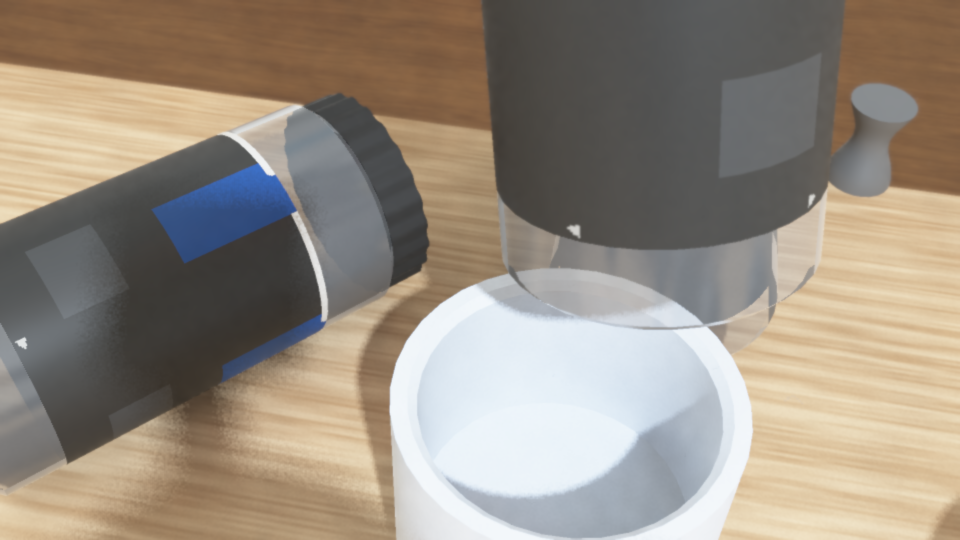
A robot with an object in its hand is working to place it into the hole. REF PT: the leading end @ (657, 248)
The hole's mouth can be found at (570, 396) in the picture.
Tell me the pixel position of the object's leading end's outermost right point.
(809, 253)
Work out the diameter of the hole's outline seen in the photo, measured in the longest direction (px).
309
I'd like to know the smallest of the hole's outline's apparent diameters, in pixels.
243
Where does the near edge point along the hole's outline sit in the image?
(543, 528)
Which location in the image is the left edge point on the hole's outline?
(421, 367)
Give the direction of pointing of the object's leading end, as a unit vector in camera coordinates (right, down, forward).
[0.08, 0.86, 0.50]
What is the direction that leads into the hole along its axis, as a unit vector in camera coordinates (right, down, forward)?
[-0.03, 0.70, 0.71]
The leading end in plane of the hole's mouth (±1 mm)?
No
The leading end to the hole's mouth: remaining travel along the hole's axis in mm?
32.7 mm
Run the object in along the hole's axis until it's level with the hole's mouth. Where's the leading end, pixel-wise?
(635, 355)
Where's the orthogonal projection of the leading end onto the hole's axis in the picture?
(586, 290)
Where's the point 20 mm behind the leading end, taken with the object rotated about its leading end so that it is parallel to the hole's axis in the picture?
(674, 171)
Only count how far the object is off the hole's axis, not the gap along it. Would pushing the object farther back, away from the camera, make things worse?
Yes
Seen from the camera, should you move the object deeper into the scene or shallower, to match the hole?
Shallower
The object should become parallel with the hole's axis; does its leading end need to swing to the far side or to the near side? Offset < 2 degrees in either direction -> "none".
Far side
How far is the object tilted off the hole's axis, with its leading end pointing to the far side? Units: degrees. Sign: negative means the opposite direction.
-14
